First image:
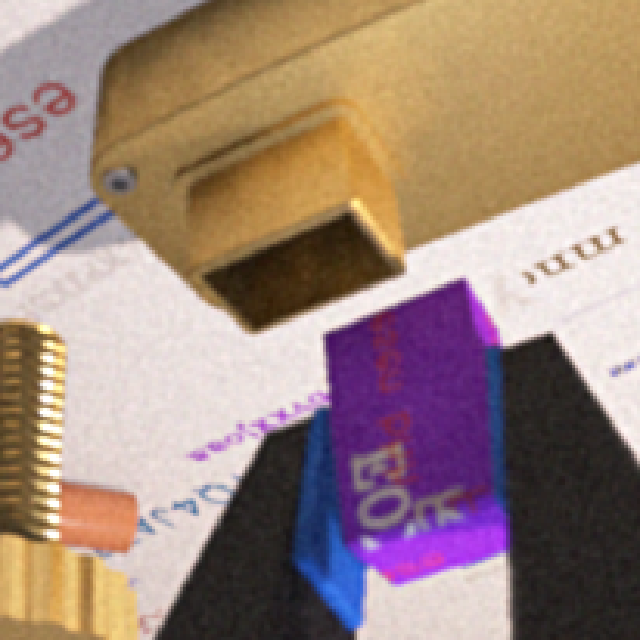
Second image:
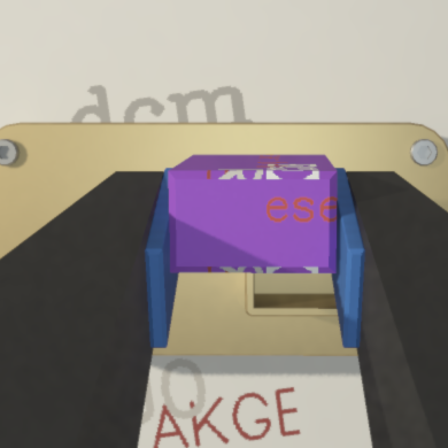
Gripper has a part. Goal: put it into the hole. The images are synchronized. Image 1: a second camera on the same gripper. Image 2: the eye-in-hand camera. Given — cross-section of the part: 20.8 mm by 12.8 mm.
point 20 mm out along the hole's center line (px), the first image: x=311, y=398
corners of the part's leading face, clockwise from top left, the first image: x=330, y=329, x=459, y=277, x=489, y=323, x=366, y=371
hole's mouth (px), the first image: x=298, y=274
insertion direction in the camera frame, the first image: [-0.15, -0.82, 0.55]
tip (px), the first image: x=411, y=326
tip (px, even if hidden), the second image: x=259, y=194
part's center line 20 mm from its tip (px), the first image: x=432, y=447
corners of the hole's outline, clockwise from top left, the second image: x=253, y=223, x=387, y=223, x=386, y=308, x=253, y=308

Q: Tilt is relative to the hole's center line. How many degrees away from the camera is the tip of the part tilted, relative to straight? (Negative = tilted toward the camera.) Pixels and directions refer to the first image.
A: 3°

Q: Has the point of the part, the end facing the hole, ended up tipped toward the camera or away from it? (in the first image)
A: Away from it
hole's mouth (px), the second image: x=320, y=266
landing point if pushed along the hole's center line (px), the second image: x=259, y=192
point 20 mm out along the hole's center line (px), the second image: x=328, y=284
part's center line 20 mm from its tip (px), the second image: x=255, y=209
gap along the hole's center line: 5.2 mm

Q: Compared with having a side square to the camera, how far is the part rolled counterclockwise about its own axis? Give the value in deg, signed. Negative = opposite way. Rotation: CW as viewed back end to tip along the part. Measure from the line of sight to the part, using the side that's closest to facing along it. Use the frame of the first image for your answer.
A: 18
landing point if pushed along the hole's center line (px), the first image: x=405, y=296

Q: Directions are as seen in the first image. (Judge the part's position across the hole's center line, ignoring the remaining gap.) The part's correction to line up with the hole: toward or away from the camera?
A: Toward

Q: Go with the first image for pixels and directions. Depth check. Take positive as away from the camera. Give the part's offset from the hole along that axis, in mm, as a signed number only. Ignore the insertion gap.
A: +7.8
